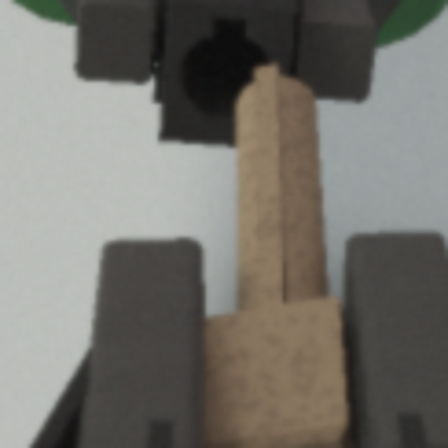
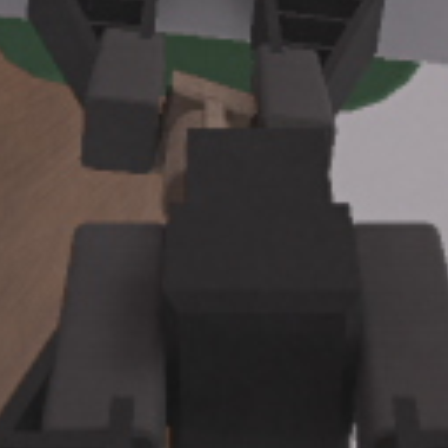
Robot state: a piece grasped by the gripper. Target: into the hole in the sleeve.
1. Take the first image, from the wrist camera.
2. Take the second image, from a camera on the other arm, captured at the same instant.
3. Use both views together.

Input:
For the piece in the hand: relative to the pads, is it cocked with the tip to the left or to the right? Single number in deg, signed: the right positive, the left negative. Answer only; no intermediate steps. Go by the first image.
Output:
1
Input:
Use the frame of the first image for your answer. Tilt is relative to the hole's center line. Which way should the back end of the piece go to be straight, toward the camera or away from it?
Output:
Toward the camera, by 18°.
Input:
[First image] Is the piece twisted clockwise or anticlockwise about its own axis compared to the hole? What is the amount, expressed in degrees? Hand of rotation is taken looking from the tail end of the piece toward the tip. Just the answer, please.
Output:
anticlockwise, 18°
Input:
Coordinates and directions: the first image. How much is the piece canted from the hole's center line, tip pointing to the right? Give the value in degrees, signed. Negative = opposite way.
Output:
2
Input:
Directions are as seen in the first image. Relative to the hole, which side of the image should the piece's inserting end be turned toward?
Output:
Left
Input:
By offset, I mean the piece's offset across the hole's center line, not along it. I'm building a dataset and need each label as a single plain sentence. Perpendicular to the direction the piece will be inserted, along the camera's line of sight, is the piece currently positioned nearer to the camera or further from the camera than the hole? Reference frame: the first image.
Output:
It is positioned further from the camera.
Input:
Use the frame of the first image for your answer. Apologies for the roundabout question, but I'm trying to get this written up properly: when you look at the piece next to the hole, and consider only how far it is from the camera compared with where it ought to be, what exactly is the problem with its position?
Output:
It's too far from the camera
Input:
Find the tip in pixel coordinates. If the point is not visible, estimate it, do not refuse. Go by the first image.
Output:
(276, 105)
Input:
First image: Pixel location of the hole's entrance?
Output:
(226, 76)
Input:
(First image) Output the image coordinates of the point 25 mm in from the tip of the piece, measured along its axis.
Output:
(280, 238)
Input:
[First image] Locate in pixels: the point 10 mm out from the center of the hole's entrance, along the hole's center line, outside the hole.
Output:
(226, 101)
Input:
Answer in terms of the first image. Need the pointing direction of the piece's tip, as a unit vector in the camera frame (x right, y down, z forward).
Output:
[0.00, -0.72, 0.70]
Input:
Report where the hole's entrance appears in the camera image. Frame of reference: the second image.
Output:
(254, 197)
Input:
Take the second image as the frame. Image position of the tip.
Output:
(200, 201)
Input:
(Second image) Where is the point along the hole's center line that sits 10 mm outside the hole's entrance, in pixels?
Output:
(253, 157)
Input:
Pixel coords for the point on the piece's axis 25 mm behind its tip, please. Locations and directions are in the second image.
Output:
(200, 163)
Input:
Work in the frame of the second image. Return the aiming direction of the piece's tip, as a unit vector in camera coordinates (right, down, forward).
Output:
[0.02, 0.27, -0.96]
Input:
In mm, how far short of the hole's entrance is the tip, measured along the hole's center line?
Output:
3 mm
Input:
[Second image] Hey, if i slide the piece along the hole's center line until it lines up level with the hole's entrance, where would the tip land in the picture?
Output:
(200, 214)
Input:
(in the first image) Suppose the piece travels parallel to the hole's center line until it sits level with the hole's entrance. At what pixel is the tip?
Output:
(275, 98)
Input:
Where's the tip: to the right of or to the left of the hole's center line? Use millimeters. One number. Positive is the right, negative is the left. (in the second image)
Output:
-7
